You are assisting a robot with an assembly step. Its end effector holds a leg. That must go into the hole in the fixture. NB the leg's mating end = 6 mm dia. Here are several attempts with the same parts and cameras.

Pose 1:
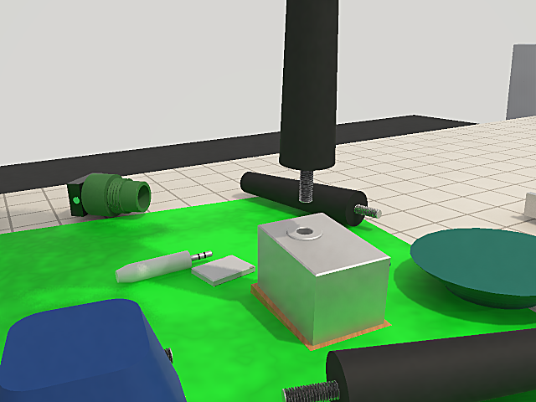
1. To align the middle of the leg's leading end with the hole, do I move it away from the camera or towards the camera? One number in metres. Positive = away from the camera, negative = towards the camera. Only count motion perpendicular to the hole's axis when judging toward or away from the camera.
0.000
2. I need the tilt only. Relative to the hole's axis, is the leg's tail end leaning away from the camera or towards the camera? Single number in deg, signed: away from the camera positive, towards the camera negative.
0.0
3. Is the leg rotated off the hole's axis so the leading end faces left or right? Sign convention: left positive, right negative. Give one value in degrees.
0.0
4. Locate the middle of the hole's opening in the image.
[304, 230]
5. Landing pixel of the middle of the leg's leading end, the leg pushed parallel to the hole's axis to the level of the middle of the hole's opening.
[304, 230]
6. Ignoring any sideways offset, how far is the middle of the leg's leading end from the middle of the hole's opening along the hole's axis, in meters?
0.015 m

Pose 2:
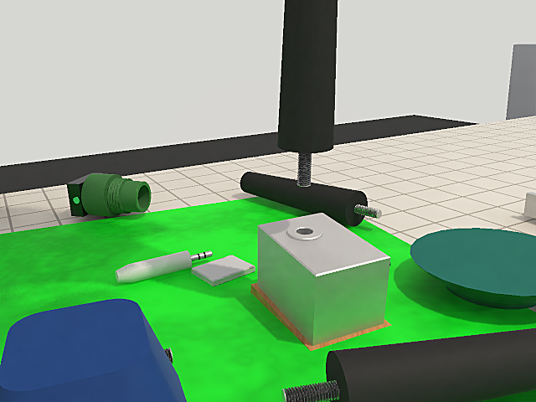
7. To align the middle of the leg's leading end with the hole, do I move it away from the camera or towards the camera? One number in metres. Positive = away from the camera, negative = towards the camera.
-0.001
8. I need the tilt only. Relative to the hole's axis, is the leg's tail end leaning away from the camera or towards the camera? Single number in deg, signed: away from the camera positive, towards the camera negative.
0.5
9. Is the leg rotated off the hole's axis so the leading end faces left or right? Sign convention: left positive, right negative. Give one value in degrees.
0.4
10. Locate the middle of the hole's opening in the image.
[304, 230]
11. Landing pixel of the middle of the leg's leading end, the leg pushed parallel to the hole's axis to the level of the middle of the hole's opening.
[302, 229]
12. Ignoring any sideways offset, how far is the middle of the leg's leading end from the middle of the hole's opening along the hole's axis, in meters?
0.021 m

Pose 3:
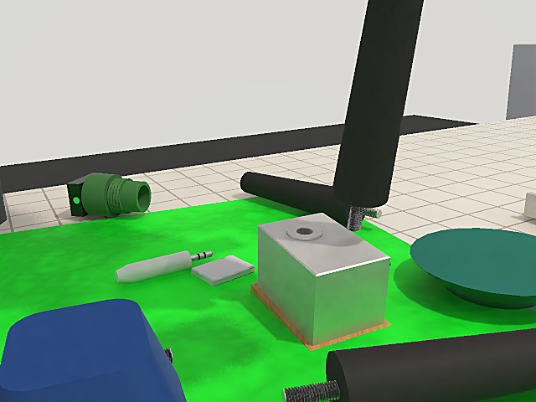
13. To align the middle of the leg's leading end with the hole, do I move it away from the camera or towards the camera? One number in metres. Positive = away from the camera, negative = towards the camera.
0.000
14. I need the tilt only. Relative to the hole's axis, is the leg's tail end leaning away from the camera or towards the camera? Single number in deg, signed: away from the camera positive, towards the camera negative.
-6.9
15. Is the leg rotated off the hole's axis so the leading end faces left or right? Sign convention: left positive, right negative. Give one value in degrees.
5.0
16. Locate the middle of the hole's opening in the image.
[304, 230]
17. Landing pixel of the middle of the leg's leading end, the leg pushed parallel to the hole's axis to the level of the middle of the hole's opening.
[353, 233]
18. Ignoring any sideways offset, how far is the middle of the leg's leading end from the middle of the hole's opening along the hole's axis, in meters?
0.002 m

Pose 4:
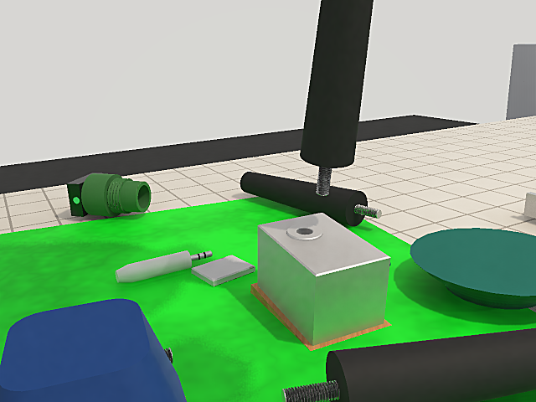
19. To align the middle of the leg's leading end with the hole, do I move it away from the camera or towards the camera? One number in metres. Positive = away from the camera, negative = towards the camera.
-0.010
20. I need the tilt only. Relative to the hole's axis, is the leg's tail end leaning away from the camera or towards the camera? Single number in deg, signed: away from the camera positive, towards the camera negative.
-5.0
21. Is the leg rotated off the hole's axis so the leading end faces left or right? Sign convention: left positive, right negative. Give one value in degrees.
4.1
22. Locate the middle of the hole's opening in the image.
[304, 230]
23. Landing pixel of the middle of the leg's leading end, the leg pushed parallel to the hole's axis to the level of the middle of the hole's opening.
[320, 222]
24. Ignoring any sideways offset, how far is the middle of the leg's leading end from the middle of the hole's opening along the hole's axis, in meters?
0.015 m

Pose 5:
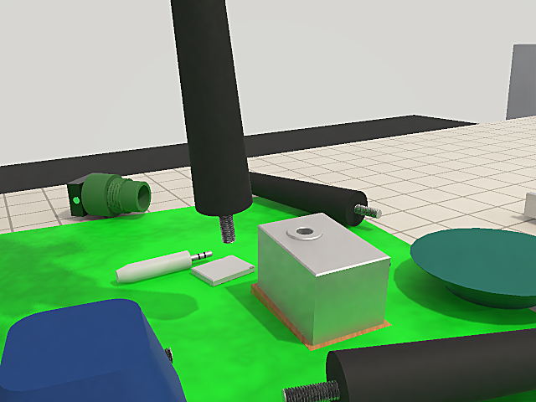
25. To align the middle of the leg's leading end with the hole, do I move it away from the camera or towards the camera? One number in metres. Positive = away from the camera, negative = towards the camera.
0.011
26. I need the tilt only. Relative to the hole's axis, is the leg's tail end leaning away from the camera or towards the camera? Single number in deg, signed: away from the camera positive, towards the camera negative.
-3.1
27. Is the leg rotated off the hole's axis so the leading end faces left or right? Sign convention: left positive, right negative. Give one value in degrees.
-5.0
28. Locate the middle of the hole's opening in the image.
[304, 230]
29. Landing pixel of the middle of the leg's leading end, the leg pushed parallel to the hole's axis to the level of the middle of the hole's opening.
[228, 241]
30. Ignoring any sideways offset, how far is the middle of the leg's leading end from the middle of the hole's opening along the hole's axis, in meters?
0.000 m

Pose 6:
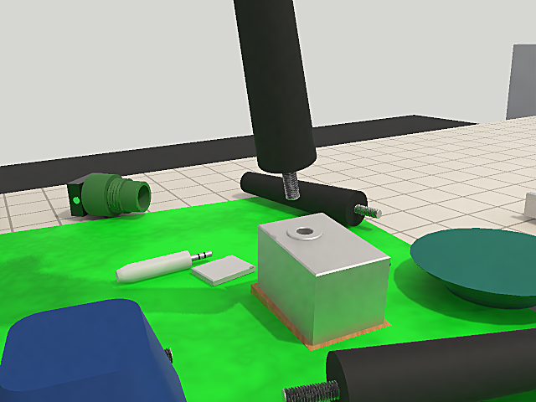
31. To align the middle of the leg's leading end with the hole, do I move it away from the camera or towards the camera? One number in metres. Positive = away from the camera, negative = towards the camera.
0.009
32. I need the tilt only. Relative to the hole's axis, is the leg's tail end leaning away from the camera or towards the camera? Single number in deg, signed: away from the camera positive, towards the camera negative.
-9.6
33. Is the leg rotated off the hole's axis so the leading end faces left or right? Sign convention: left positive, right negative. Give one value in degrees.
-8.5
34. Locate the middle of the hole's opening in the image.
[304, 230]
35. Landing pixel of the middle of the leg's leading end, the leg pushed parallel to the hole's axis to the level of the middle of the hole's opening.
[291, 239]
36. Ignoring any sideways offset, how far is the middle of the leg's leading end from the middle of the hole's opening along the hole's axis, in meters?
0.020 m

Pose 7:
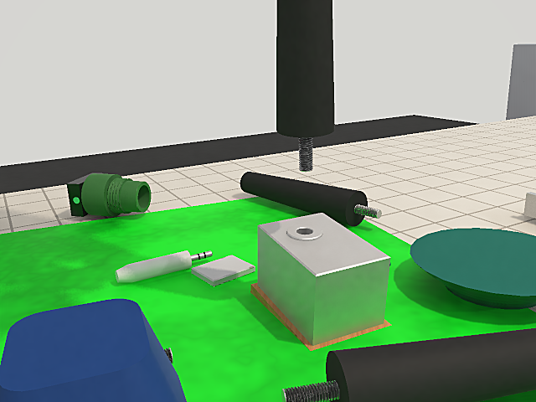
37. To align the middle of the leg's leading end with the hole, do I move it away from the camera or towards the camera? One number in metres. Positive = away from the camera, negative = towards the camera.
0.001
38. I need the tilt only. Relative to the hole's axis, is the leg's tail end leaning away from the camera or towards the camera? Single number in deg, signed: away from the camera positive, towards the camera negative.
-1.8
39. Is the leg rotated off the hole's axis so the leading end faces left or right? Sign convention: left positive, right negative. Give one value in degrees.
-2.4
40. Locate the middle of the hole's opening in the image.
[304, 230]
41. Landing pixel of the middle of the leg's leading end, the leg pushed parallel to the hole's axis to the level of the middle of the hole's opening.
[303, 232]
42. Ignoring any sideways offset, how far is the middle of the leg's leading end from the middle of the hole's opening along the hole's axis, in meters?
0.029 m

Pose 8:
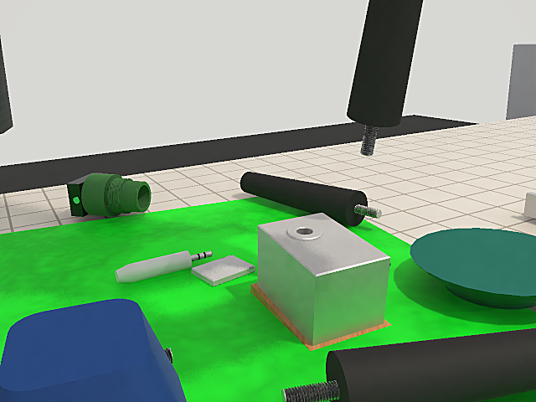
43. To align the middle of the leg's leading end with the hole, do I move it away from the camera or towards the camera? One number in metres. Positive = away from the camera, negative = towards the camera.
-0.022
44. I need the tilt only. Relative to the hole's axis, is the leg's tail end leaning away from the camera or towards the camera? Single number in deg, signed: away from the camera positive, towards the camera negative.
-6.6
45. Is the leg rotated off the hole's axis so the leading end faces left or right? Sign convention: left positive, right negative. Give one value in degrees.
5.5
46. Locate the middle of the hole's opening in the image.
[304, 230]
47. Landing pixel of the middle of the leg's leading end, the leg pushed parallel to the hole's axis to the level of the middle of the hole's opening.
[361, 215]
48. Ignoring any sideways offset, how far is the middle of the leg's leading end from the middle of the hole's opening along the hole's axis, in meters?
0.030 m
